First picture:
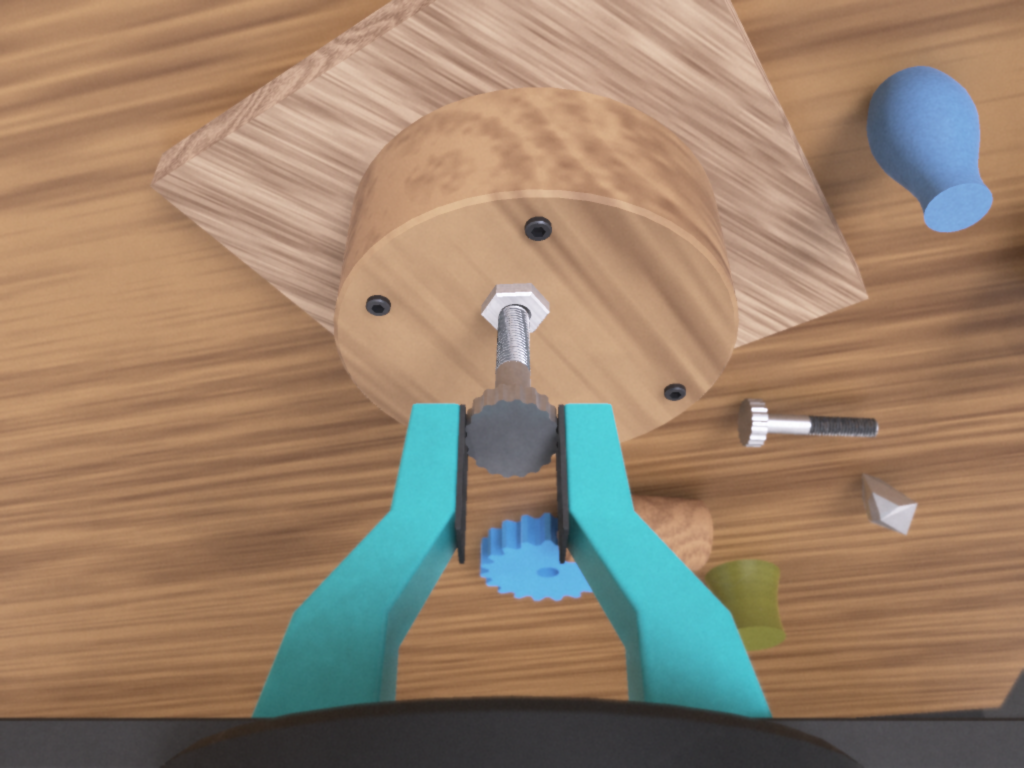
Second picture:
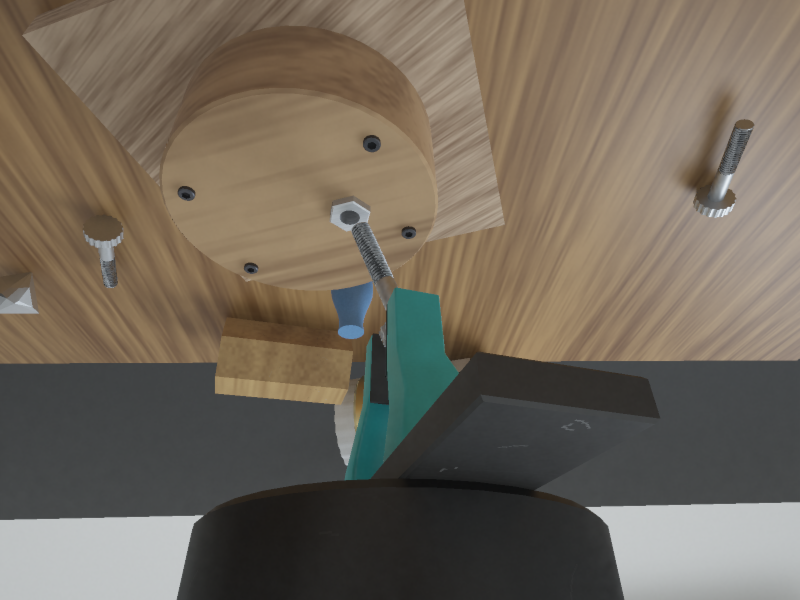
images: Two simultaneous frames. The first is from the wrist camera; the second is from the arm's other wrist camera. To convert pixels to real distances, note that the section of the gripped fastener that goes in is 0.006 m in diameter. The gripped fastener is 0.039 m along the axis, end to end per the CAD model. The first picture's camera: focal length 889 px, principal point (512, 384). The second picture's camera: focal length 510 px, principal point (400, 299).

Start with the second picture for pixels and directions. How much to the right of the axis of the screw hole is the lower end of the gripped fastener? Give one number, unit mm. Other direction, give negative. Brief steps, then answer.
Tip at (360, 228), screw hole at (349, 217)
Gap along the axis ≈ 3.9 mm
Pushed straight in, it lands at (360, 218)
Its miss has a component of 10.5 px right
Scale that way ≈ 3.29 px/mm
Offset = 10.5 / 3.29 = 3.2 mm
Final answer: +3.2
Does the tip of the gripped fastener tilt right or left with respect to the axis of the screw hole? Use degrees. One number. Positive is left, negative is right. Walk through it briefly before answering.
Tip at (360, 228)
20 mm back along its center line: (383, 280)
If it were straight, that would be at (359, 280)
The difference has a component of 24.9 px right
At about 3.56 px/mm, that's 24.9 / 3.56 = 7.0 mm
Its back end leans asin(7.0 / 20) = 20° that way, so its tip points left
Final answer: +20
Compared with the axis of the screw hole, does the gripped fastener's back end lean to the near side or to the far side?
Far side
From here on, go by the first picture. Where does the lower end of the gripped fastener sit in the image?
(513, 318)
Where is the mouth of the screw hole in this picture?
(515, 314)
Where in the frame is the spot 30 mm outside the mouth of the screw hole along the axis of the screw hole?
(515, 444)
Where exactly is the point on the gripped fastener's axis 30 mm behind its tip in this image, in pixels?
(512, 405)
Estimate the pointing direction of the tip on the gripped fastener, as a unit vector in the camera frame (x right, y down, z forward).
[0.01, -0.52, 0.85]
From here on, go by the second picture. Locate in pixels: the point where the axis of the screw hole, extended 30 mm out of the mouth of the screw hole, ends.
(347, 297)
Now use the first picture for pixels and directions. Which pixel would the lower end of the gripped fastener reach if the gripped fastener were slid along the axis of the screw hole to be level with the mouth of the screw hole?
(513, 303)
